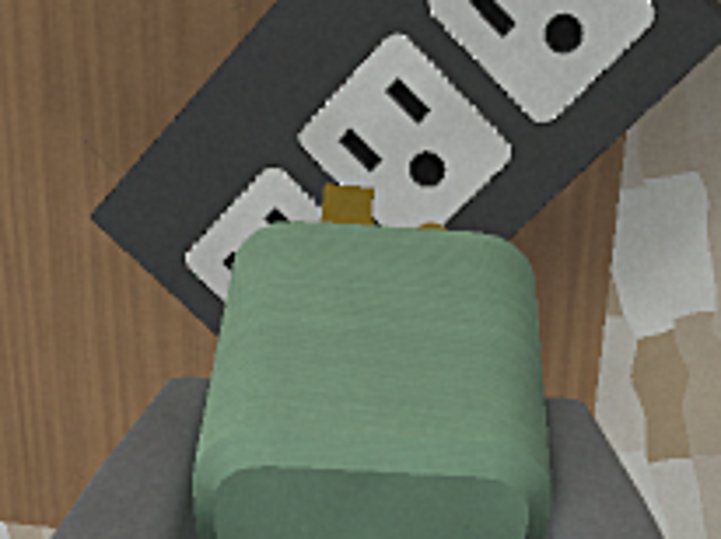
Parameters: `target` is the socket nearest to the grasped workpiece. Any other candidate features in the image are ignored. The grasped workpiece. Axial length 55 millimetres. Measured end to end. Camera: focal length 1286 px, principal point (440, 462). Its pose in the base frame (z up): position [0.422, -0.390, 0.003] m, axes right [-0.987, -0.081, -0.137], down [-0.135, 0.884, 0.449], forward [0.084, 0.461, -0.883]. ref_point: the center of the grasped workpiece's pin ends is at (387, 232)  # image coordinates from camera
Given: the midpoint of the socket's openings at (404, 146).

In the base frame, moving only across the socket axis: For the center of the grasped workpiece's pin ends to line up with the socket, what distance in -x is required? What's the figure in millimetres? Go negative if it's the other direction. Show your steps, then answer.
Move right ≈ -9.0 mm, along [-1.00, -0.08, 0.00]
Move down in the image ≈ 4.7 mm, along [-0.08, 1.00, 0.00]
x: -9.0 × -1.0 + 4.7 × -0.08 = 8.6 mm
Answer: -8.6

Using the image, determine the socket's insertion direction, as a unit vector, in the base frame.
[0.00, 0.00, -1.00]

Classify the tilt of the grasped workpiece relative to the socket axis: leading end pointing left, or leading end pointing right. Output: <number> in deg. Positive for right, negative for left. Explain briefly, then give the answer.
Leading end at (387, 232)
50 mm back along its center line: (372, 509)
If it were straight, that would be at (298, 380)
The difference has a component of 62.1 px right
At about 9.68 px/mm, that's 62.1 / 9.68 = 6.4 mm
Its rear end leans asin(6.4 / 50) = 7° that way, so its leading end points left
Answer: -7

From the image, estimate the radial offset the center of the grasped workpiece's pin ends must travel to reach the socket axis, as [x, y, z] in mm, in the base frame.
[8.6, 5.4, 0.0]

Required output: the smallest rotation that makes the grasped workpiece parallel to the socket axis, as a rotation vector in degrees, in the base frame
[18, 9, 0]

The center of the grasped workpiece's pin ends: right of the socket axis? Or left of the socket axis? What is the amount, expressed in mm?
Right, 9.0 mm

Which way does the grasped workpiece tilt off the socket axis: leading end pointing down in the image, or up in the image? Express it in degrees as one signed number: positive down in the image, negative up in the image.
-18

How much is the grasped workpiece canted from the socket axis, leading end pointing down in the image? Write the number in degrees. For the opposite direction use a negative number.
-18

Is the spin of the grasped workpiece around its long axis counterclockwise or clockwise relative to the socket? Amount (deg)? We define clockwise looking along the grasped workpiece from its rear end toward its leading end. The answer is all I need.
Counterclockwise, 39°

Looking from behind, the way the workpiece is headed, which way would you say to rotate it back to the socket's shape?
Clockwise.

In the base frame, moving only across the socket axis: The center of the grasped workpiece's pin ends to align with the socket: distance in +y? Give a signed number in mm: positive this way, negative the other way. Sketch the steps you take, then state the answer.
Move right ≈ -9.0 mm, along [-1.00, -0.08, 0.00]
Move down in the image ≈ 4.7 mm, along [-0.08, 1.00, 0.00]
y: -9.0 × -0.08 + 4.7 × 1.0 = 5.4 mm
Answer: 5.4

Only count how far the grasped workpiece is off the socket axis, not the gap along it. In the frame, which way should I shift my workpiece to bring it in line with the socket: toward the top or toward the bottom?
bottom

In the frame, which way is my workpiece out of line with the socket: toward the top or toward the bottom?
top

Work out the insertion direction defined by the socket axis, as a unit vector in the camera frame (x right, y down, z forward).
[0.14, -0.45, 0.88]

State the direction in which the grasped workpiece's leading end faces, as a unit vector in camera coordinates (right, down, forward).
[0.00, -0.71, 0.71]

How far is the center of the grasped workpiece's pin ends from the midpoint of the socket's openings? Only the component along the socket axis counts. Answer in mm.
68.3 mm

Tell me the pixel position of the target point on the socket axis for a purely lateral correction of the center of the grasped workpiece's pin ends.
(322, 263)

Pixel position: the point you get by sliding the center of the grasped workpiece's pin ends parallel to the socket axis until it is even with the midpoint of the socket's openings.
(453, 121)
